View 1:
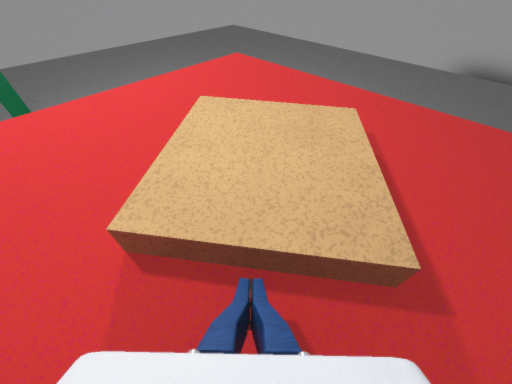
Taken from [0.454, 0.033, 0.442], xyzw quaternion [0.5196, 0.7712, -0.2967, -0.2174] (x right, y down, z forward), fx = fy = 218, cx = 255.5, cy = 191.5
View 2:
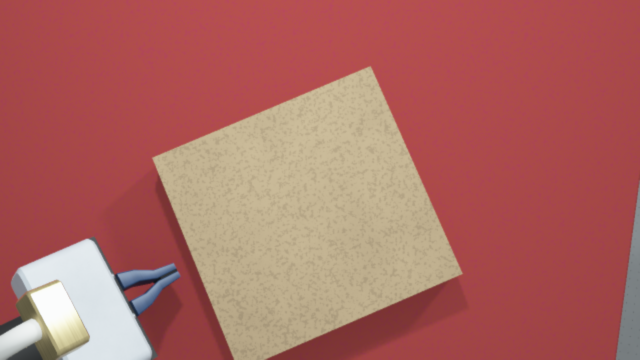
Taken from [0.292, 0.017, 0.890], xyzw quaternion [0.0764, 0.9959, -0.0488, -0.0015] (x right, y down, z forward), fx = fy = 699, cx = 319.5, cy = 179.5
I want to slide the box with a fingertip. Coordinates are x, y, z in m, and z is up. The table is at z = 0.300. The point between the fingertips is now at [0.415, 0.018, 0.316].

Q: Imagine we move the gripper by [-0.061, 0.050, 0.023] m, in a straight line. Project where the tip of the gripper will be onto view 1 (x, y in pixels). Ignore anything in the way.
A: [365, 214]

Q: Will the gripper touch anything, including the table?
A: Yes.

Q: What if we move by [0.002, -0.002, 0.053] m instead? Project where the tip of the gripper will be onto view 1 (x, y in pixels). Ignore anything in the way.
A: [245, 246]

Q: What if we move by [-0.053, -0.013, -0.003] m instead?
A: [261, 217]
